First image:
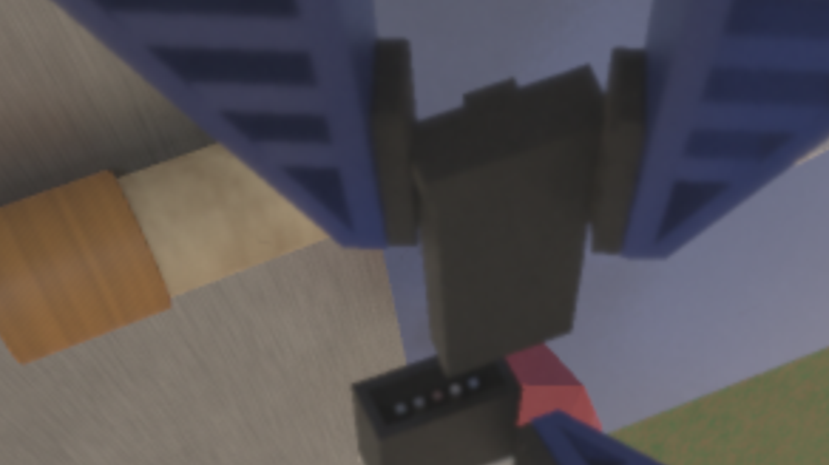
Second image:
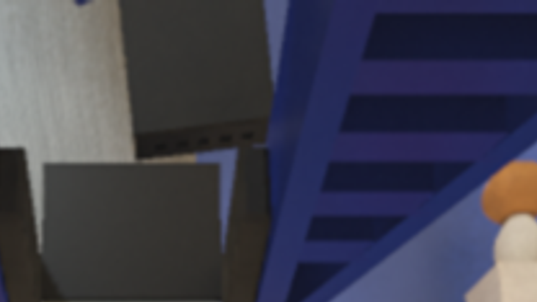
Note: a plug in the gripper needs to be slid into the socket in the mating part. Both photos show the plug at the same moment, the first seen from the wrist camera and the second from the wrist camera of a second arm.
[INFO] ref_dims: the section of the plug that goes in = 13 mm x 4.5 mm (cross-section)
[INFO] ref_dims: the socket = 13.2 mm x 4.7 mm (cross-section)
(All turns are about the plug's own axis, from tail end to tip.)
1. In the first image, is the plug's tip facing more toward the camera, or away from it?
Away
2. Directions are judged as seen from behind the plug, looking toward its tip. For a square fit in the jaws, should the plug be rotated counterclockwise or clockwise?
Clockwise
